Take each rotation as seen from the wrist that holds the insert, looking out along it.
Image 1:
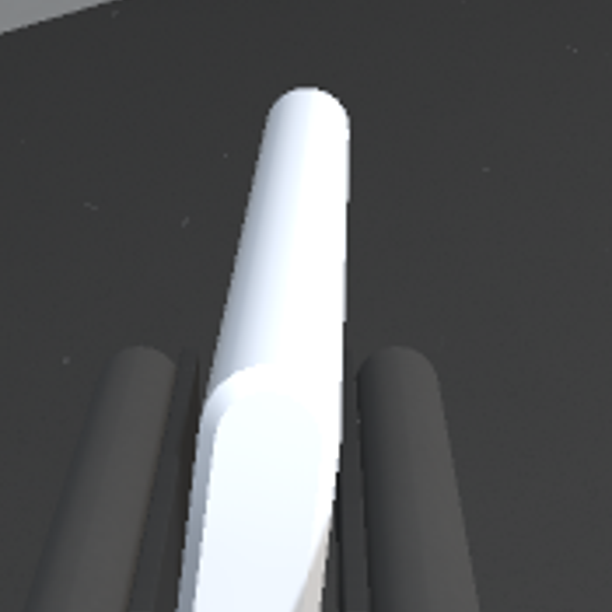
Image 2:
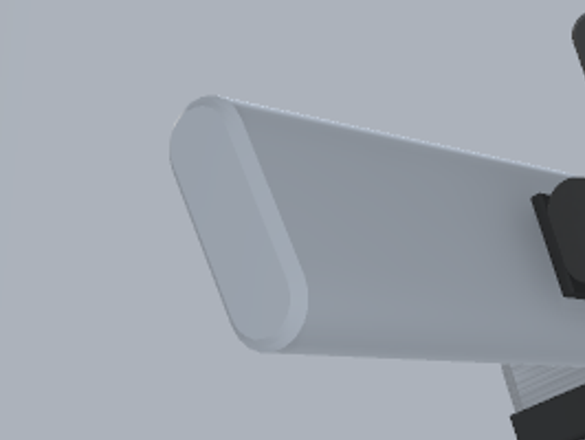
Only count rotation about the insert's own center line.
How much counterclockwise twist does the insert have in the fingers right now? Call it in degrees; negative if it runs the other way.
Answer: -7
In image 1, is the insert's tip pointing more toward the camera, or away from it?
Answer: away
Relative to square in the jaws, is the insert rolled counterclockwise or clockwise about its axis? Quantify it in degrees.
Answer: clockwise, 7°
